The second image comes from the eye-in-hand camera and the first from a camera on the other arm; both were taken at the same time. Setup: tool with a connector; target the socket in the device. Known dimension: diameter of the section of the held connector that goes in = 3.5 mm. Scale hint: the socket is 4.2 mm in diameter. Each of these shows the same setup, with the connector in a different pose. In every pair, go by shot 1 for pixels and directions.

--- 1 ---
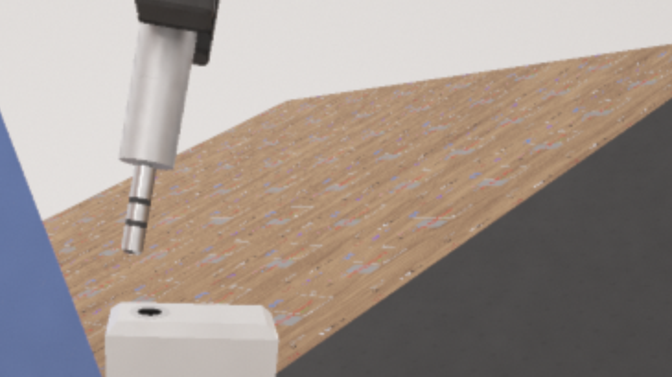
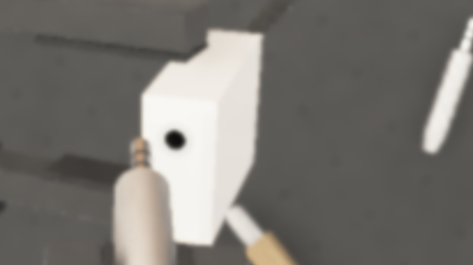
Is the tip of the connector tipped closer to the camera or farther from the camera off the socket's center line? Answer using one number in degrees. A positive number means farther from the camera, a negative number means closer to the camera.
-17.1
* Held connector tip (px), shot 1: (131, 254)
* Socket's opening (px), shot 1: (149, 312)
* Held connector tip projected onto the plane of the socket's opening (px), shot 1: (131, 317)
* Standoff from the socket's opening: 11 mm

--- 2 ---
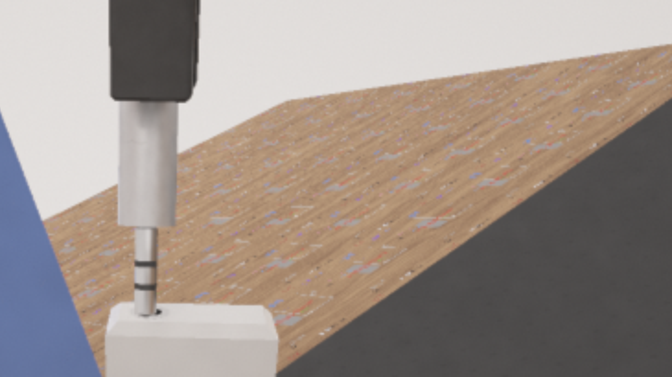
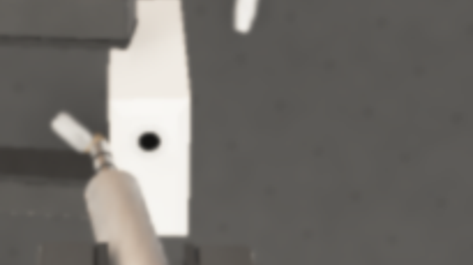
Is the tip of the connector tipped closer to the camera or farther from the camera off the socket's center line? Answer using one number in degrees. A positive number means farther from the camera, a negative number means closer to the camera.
-9.9
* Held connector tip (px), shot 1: (145, 315)
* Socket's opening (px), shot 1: (149, 312)
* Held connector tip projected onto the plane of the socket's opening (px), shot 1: (145, 329)
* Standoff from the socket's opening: 2 mm

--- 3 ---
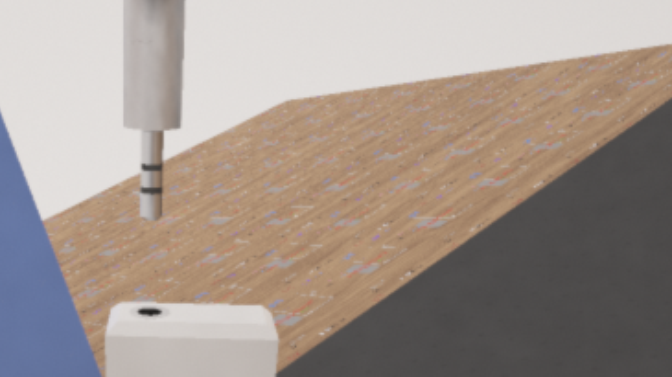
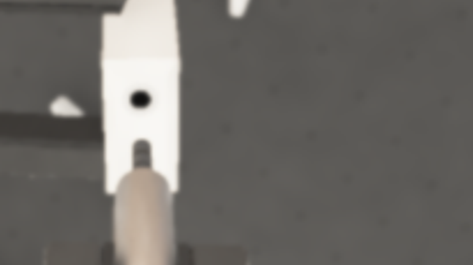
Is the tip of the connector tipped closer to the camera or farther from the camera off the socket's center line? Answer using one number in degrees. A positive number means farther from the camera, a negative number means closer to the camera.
0.0
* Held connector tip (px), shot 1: (151, 218)
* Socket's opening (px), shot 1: (149, 312)
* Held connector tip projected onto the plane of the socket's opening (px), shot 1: (149, 312)
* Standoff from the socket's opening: 16 mm

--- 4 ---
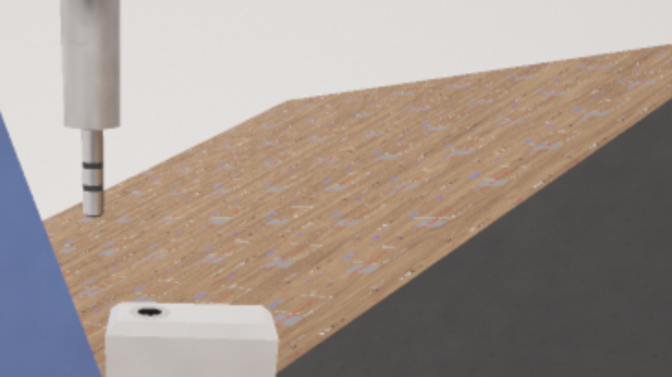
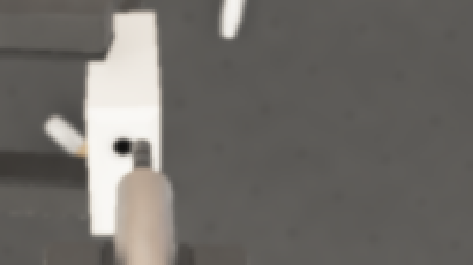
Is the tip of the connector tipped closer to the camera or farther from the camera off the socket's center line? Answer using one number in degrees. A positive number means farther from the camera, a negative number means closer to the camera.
0.0
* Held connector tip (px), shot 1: (93, 215)
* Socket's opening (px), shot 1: (149, 312)
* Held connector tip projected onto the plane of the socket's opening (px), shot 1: (95, 304)
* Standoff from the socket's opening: 15 mm

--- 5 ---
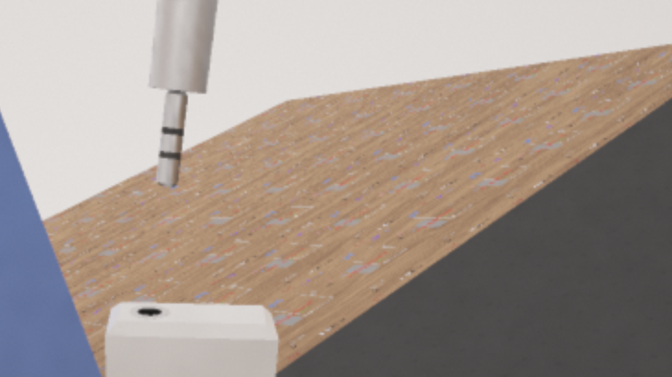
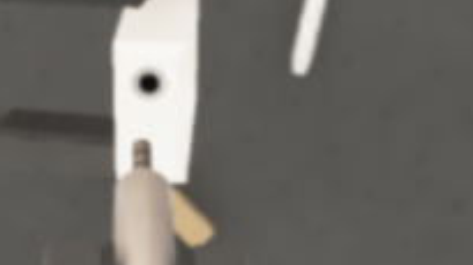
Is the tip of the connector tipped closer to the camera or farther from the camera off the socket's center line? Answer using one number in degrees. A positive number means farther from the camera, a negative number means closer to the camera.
-5.8
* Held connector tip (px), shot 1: (166, 186)
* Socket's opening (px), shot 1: (149, 312)
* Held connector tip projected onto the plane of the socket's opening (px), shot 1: (163, 311)
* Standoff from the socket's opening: 21 mm
